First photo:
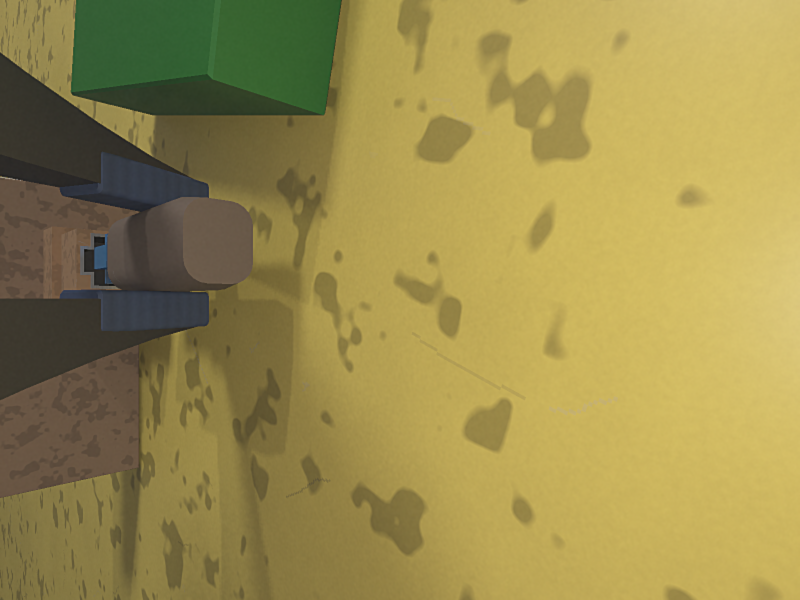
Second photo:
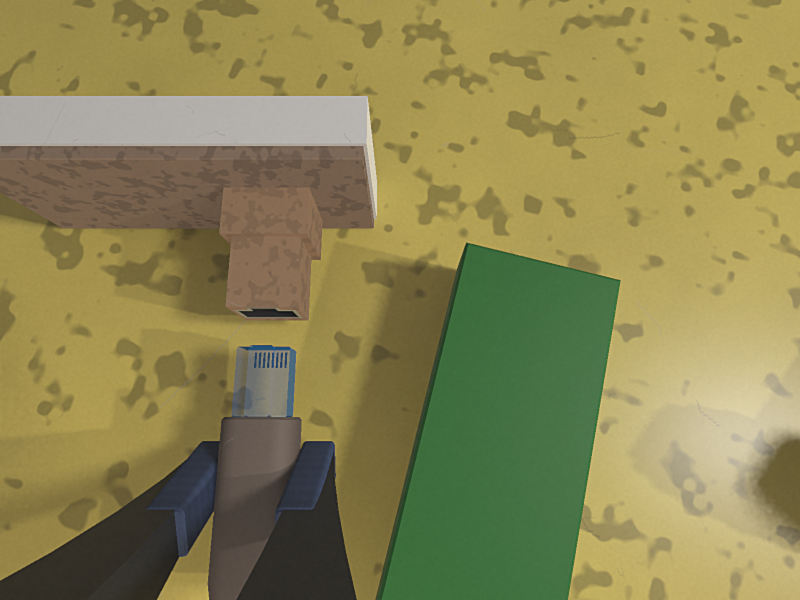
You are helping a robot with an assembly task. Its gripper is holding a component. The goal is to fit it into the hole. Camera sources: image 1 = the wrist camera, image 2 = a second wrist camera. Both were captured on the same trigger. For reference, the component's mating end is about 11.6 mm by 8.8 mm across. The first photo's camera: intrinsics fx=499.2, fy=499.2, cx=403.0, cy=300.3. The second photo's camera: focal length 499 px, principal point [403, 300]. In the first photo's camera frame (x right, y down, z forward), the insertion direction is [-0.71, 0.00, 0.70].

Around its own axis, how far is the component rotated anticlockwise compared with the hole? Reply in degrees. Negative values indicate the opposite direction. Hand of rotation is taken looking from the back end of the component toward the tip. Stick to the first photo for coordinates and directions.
0
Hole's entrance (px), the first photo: [110, 261]
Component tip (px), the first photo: [120, 259]
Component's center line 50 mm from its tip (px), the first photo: [212, 242]
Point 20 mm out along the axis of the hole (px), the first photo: [137, 256]
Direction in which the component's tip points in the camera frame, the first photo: [-0.71, 0.00, 0.70]
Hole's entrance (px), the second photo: [269, 314]
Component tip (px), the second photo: [267, 348]
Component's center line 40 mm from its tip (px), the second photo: [254, 541]
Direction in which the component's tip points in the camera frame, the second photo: [0.00, -0.97, 0.24]
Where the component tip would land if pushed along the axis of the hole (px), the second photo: [269, 314]
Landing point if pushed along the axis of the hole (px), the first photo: [110, 261]
